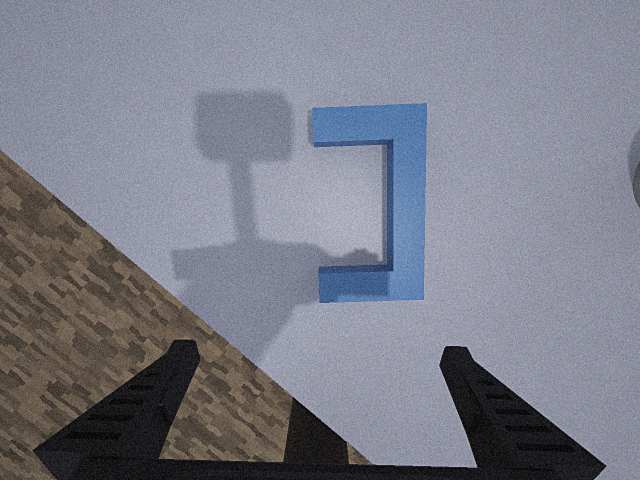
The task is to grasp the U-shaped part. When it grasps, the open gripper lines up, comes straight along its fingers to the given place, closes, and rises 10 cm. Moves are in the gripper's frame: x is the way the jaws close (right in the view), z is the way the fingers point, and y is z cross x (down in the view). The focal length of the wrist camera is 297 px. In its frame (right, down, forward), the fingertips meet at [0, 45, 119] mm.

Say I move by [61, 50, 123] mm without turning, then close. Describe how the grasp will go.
A finger hits the U-shaped part on the way in.

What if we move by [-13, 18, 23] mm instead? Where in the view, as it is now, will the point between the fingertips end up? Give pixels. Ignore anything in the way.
[293, 340]

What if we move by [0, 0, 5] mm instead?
[319, 342]

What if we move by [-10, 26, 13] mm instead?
[298, 366]
